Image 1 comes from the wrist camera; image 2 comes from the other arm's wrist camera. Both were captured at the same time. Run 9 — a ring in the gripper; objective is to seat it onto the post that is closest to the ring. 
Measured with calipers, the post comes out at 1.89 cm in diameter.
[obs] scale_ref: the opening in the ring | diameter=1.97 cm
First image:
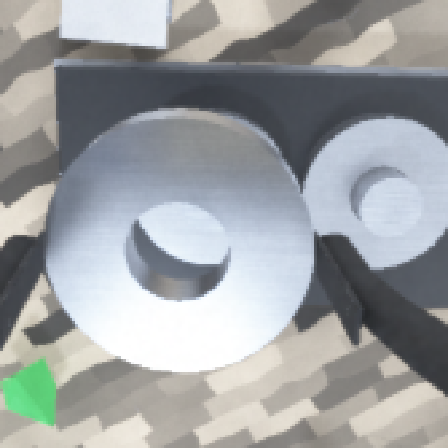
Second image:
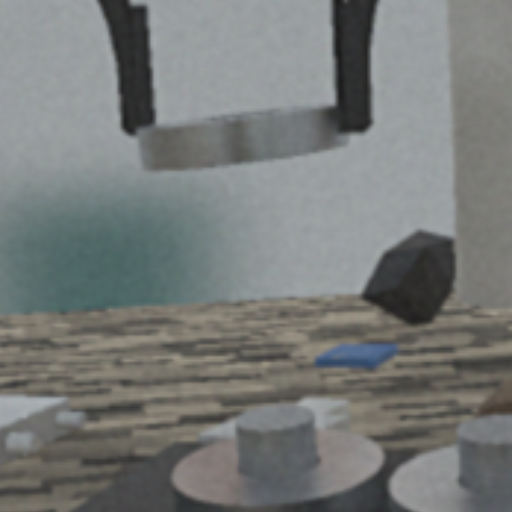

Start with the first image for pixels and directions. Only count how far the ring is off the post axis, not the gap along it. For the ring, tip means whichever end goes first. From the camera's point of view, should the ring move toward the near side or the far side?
Toward the far side.

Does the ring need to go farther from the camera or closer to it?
Farther from the camera, by 13 mm.

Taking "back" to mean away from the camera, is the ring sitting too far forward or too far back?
too far forward

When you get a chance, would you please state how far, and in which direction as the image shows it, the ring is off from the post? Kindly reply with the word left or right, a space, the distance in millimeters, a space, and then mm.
left 7 mm

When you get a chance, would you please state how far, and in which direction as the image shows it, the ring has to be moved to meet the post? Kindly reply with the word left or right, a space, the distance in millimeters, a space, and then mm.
right 7 mm

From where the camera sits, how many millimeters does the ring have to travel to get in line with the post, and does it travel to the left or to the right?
7 mm, to the right

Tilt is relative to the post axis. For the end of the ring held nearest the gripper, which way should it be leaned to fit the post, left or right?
right

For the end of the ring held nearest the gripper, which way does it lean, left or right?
left

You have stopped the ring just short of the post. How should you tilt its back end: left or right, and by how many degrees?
Right, 3°
